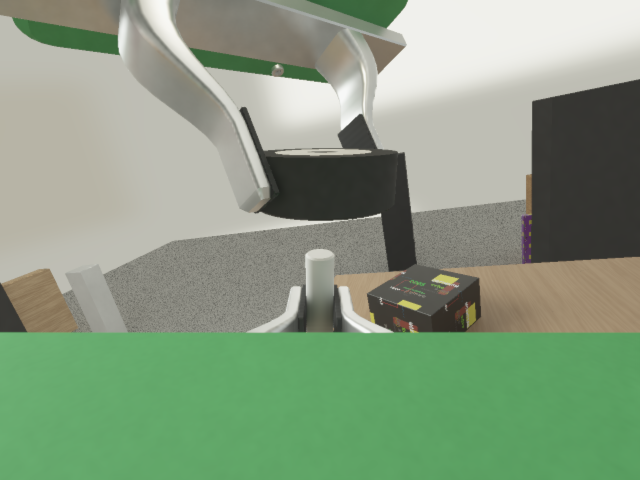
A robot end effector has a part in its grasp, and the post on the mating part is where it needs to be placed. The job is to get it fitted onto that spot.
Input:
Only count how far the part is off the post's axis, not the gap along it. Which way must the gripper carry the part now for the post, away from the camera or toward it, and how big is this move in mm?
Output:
Toward the camera, 5.0 mm.

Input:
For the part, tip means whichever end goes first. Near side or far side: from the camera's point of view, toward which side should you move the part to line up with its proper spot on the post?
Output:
Near side

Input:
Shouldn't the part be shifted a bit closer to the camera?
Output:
Yes

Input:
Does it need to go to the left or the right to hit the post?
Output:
left

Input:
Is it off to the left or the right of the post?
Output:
right
